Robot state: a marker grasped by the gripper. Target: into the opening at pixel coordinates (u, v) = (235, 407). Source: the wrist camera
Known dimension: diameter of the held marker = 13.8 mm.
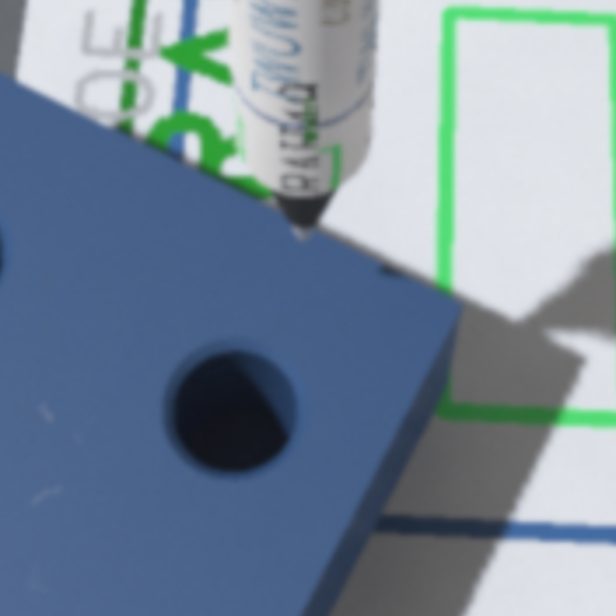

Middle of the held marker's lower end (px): [304, 235]
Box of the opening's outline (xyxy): [172, 347, 297, 470]
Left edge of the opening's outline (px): [172, 410]
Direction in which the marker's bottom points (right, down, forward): [-0.02, 0.56, 0.83]
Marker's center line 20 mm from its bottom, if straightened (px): [304, 158]
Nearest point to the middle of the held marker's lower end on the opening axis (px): [231, 361]
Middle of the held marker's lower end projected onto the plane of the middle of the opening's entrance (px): [303, 287]

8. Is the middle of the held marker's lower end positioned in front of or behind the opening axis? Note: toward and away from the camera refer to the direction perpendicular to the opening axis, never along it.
Behind

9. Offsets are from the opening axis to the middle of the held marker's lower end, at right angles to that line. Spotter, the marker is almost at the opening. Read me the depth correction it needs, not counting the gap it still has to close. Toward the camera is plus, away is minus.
+14.2 mm

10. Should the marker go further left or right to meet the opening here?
left

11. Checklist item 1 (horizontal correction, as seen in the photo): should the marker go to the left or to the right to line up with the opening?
Left

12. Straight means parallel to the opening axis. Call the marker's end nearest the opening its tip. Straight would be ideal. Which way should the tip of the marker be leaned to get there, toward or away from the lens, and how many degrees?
Away from the lens, 3°
